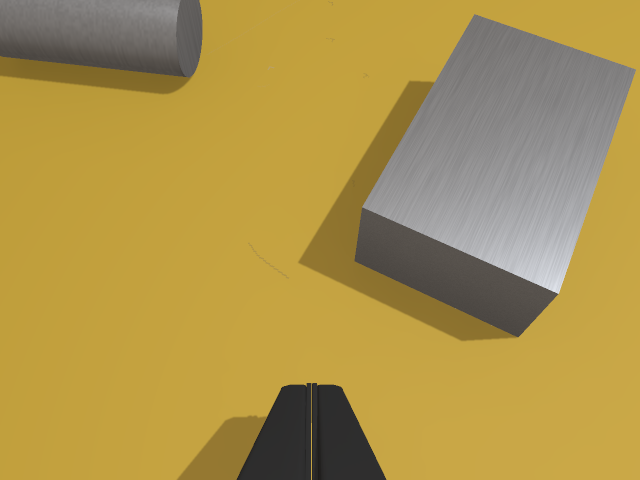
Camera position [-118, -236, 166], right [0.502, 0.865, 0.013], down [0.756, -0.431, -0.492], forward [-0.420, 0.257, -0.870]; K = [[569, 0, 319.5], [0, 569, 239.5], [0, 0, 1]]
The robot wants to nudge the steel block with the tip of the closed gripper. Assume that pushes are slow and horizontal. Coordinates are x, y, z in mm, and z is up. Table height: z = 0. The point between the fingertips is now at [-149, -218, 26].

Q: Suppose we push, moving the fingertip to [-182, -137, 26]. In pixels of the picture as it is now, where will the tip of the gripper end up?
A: [489, 167]

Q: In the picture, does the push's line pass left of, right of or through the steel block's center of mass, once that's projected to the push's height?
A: Through it

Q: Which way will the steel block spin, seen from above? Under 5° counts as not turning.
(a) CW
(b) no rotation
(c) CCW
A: b

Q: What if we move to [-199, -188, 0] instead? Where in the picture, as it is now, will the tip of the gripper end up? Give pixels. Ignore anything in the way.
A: [315, 239]

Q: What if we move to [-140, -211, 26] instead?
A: [356, 413]
